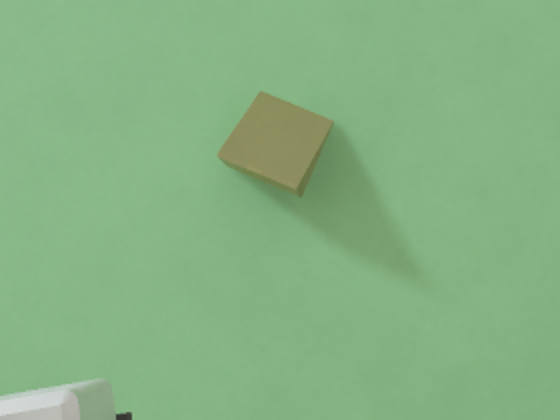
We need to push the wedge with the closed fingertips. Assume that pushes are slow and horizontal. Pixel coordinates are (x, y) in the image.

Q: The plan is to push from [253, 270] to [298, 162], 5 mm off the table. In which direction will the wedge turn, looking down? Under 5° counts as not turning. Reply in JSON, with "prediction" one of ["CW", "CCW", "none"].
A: {"prediction": "CCW"}
